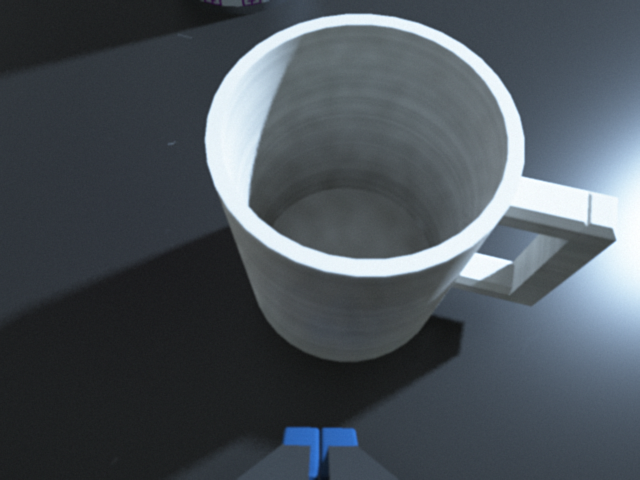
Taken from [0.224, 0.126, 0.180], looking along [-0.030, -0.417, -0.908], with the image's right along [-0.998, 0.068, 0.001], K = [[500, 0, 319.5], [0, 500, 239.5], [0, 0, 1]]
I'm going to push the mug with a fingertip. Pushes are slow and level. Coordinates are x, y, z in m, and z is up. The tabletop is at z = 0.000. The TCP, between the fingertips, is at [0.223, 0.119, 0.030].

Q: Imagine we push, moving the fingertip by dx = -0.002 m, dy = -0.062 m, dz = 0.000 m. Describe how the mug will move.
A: It slides, and turns clockwise by about 20° (seen from above).
